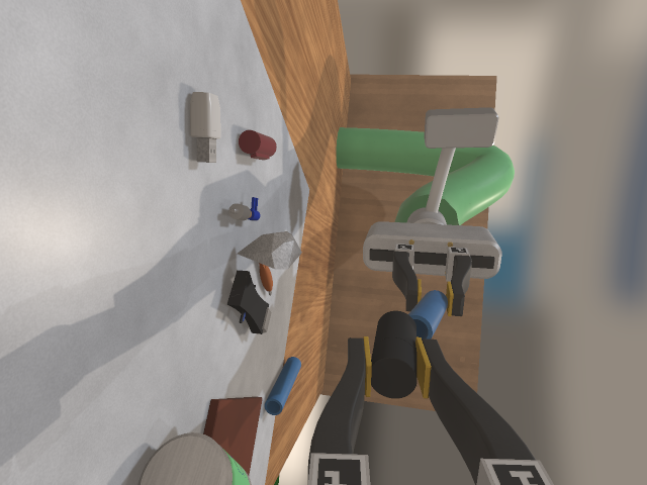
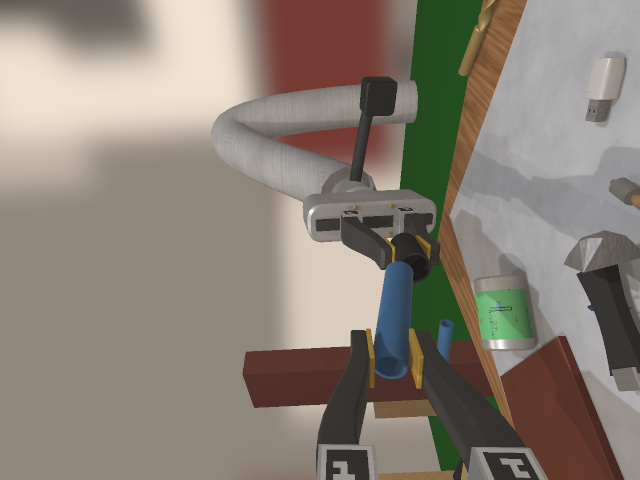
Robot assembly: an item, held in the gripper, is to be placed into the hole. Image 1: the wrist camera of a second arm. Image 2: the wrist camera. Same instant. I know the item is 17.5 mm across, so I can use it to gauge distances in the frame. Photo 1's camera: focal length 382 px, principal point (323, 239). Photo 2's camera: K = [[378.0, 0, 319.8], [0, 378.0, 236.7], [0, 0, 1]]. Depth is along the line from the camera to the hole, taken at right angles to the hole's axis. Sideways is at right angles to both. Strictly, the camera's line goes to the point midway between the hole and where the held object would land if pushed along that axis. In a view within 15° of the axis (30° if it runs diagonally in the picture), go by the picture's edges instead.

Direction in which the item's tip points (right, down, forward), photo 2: [0.24, -0.50, 0.83]
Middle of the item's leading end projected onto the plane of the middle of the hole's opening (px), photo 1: (416, 333)
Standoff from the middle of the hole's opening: 2.7 mm
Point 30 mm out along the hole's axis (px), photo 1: (398, 303)
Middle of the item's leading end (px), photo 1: (416, 331)

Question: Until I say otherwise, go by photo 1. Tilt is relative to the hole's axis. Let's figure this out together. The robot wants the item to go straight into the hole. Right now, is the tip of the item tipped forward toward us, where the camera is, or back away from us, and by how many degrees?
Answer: Forward toward us, 13 degrees.
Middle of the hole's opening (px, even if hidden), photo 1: (396, 328)
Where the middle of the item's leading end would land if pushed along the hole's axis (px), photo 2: (398, 271)
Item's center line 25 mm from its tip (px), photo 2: (396, 297)
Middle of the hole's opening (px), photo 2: (414, 268)
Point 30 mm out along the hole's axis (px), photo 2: (425, 288)
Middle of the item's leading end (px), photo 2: (399, 272)

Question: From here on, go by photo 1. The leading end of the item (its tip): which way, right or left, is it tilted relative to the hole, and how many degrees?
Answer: Left, 11°

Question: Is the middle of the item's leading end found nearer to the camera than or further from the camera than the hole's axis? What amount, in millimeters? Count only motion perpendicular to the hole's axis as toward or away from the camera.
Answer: 2.3 mm further

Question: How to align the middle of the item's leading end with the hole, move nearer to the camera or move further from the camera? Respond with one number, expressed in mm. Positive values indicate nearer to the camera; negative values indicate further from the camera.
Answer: 2.3
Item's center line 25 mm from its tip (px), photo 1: (423, 319)

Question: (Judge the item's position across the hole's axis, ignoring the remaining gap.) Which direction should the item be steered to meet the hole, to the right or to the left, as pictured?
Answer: It should be steered to the left.

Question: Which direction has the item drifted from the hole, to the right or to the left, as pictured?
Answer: It has drifted to the right.
